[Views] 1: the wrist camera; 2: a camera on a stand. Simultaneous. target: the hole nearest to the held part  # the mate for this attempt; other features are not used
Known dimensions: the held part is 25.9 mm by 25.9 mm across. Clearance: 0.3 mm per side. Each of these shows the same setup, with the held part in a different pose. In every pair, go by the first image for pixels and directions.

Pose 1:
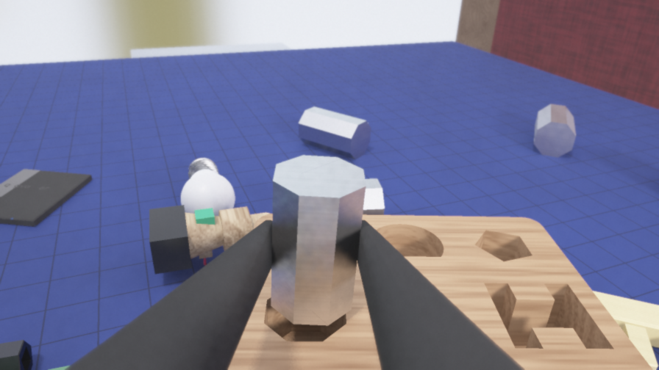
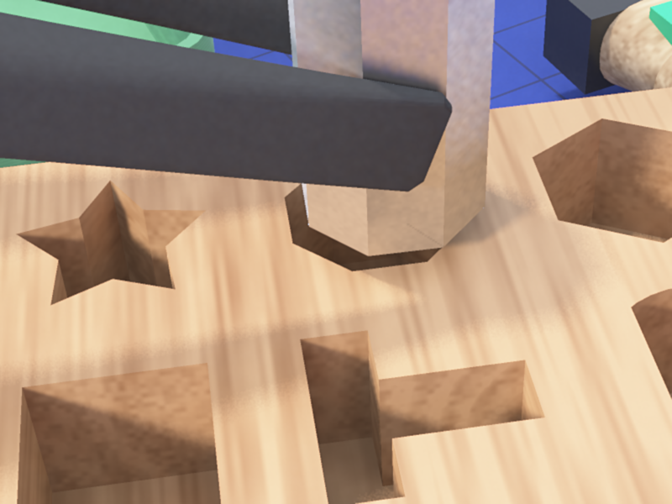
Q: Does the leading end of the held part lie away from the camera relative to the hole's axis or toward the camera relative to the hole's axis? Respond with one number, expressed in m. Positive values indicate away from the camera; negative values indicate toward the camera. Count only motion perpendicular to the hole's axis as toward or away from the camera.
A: 0.0023
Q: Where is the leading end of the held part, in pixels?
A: (311, 296)
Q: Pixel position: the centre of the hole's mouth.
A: (305, 311)
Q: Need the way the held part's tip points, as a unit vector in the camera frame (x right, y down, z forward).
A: [-0.07, 0.88, 0.46]

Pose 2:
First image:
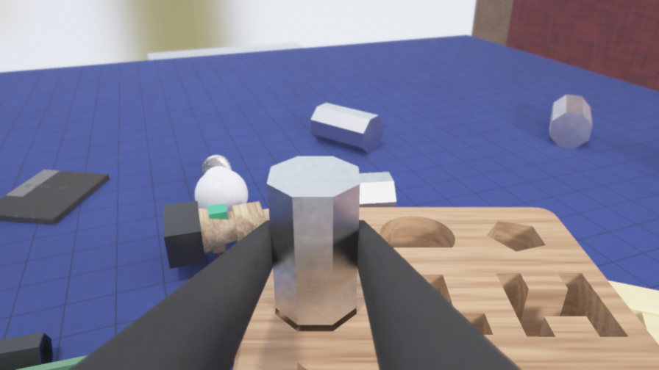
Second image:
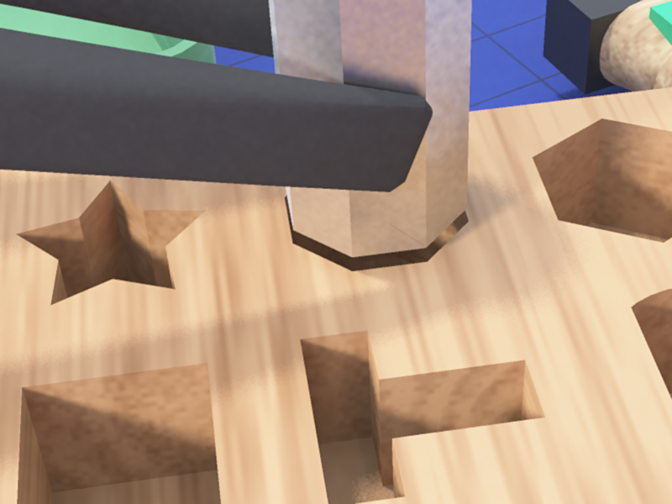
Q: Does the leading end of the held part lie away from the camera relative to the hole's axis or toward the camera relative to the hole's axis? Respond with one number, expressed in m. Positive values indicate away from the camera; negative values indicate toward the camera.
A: 0.0000
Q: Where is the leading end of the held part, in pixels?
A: (316, 296)
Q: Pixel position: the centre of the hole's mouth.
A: (316, 302)
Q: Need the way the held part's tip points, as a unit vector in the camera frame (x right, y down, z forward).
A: [0.00, 0.88, 0.47]

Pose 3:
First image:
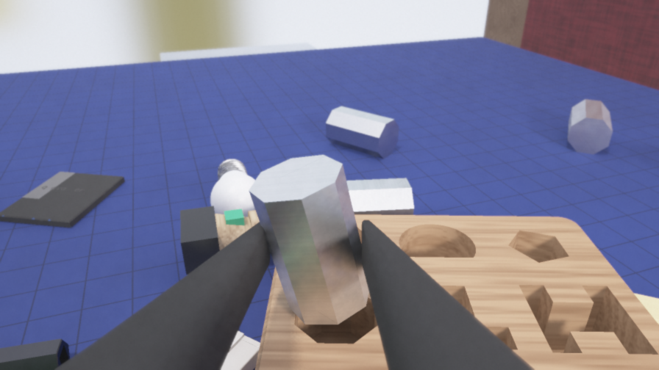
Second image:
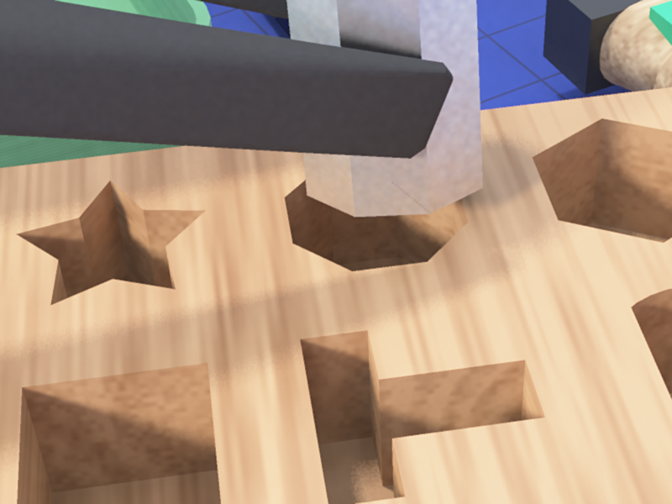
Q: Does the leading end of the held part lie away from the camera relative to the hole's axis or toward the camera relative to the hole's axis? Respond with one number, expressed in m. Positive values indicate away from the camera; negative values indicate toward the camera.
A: 0.0036
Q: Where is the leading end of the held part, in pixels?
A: (330, 295)
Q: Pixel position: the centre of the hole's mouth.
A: (335, 312)
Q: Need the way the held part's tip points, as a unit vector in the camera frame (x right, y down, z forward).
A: [0.22, 0.86, 0.46]

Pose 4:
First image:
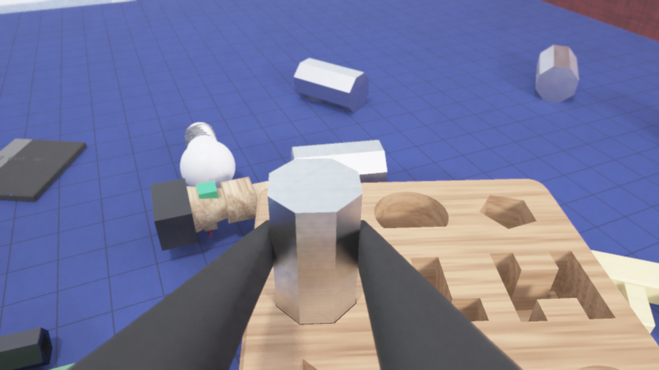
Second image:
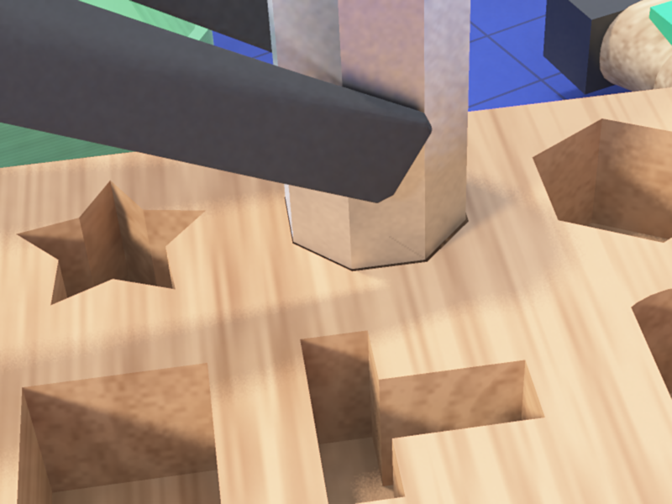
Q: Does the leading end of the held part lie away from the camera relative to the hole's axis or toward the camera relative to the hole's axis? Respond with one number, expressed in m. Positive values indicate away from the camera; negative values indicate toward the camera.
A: -0.0001
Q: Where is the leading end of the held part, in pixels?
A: (315, 291)
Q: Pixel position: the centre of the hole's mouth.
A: (315, 291)
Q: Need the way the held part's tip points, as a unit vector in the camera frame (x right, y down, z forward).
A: [-0.01, 0.81, 0.59]

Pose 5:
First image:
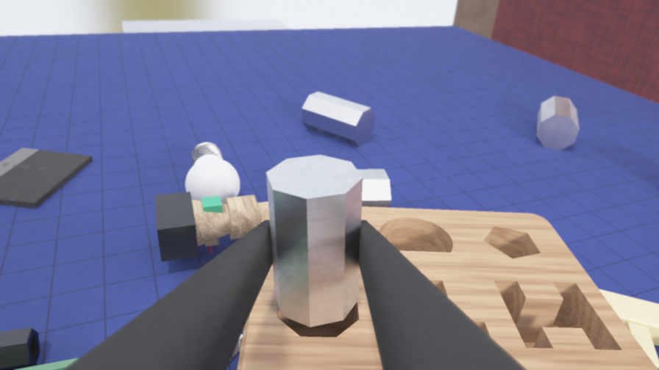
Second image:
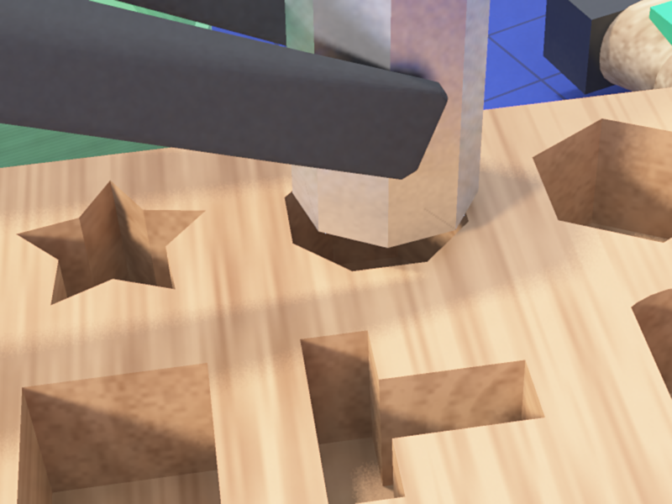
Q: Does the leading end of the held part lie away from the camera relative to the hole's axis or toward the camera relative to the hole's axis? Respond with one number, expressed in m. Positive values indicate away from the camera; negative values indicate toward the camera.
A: 0.0017
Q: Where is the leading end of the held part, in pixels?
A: (316, 296)
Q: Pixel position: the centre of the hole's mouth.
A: (318, 305)
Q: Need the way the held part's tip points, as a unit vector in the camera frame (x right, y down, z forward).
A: [0.00, 0.88, 0.47]

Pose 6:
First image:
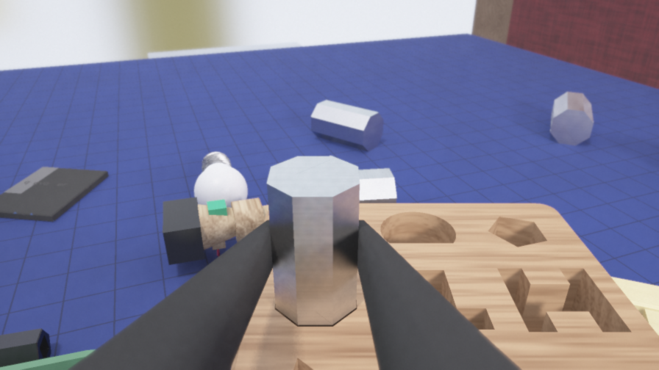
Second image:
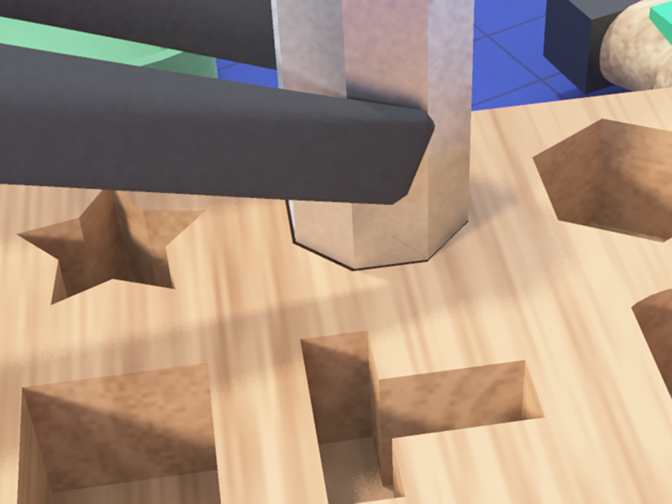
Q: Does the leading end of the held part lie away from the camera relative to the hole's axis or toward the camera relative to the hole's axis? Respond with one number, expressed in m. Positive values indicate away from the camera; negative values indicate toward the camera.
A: 0.0003
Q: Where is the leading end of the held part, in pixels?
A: (316, 296)
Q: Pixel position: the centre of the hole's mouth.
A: (316, 297)
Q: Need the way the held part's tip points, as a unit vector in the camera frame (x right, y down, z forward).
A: [0.00, 0.89, 0.47]
